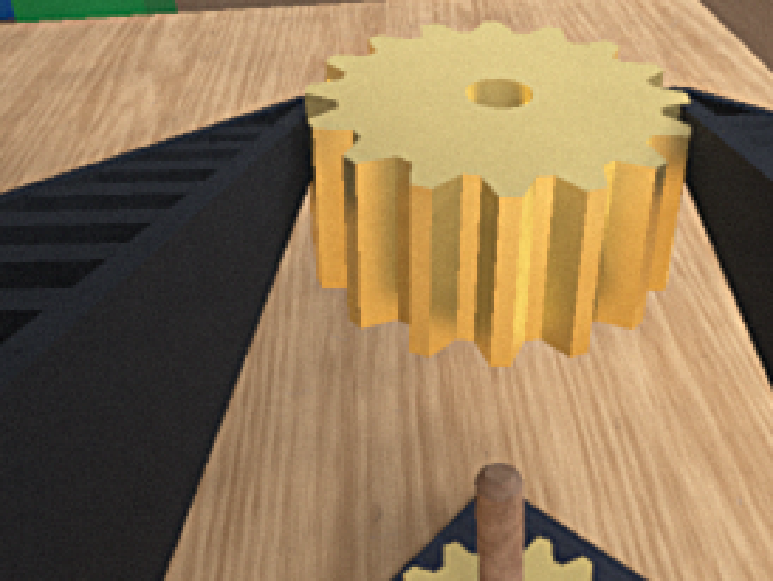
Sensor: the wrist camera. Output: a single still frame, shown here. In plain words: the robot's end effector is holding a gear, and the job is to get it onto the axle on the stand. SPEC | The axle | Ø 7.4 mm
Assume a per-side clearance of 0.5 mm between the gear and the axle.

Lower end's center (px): (491, 241)
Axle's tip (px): (498, 474)
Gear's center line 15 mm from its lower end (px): (497, 145)
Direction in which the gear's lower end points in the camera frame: [-0.05, 0.89, 0.45]
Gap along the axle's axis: 39.8 mm
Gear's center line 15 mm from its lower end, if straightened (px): (489, 143)
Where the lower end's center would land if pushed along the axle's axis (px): (497, 456)
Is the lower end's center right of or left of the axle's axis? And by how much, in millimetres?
Left, 0.1 mm
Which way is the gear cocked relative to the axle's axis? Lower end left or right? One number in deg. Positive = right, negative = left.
-4
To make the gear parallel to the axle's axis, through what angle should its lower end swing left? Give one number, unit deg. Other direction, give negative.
-4
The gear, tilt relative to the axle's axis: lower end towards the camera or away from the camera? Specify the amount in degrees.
Away, 1°
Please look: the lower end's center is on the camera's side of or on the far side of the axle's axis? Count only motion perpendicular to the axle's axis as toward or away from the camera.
Far side
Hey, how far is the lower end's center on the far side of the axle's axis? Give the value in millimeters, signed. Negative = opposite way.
3.4
